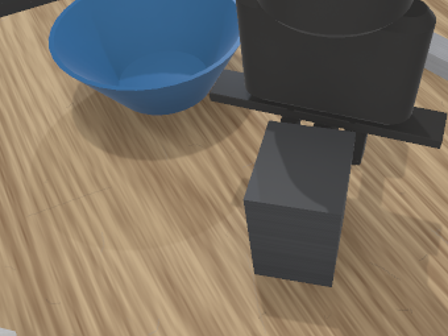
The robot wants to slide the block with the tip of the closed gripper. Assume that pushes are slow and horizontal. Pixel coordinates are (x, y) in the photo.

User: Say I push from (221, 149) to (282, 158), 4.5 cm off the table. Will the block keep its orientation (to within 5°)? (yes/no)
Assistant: no
